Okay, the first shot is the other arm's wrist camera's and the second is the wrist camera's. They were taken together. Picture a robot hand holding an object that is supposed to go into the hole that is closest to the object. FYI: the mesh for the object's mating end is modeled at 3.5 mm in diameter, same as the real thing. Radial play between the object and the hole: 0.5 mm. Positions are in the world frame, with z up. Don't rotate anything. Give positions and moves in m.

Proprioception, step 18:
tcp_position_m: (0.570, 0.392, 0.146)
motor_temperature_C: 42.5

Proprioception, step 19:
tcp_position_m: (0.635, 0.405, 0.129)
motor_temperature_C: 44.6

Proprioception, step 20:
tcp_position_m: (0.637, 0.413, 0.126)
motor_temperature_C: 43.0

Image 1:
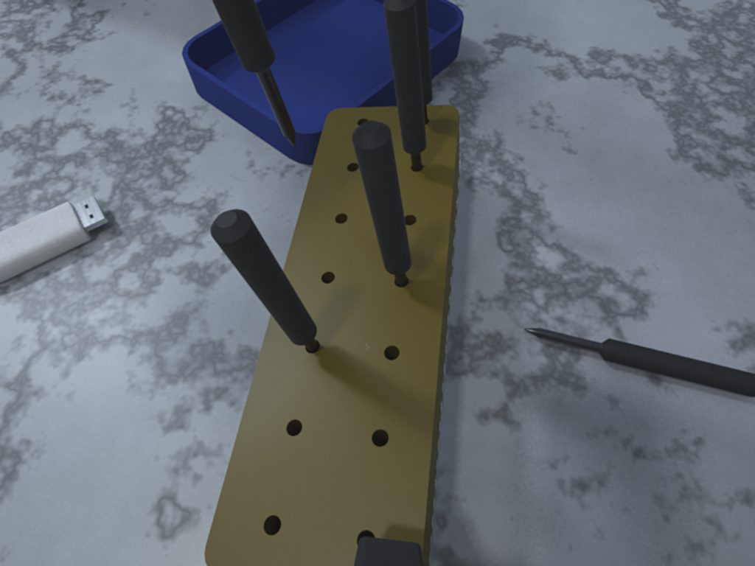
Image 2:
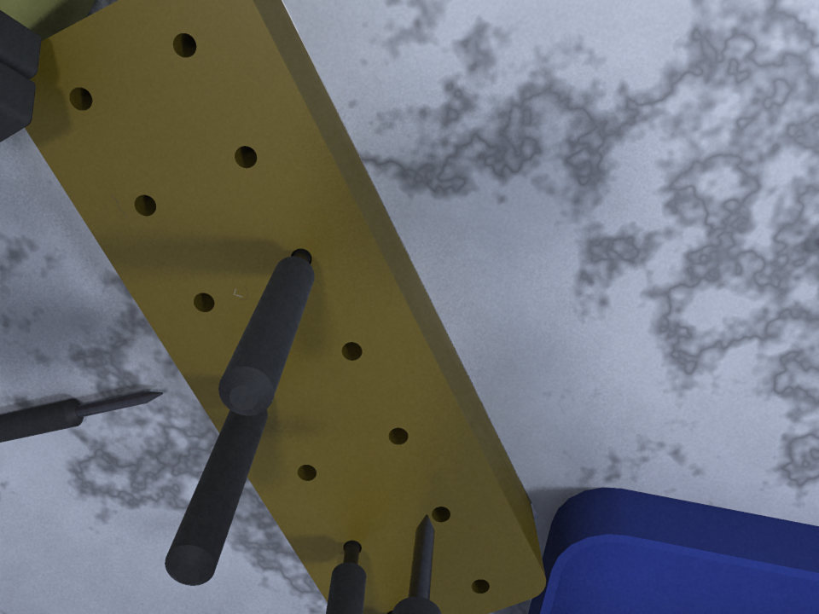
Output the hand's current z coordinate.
0.126
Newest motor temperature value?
43.0 C
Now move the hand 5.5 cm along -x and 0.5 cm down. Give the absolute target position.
(0.582, 0.413, 0.121)
